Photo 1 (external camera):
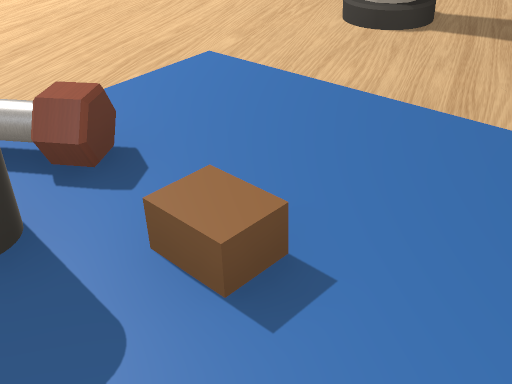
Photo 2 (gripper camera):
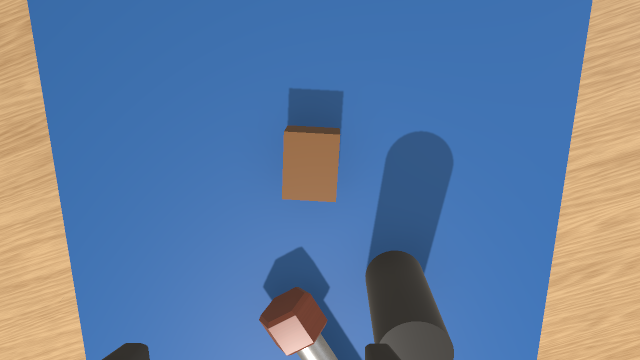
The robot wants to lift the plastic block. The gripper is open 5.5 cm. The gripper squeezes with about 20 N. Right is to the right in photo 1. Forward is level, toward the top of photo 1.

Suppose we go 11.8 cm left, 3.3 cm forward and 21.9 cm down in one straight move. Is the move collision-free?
No.
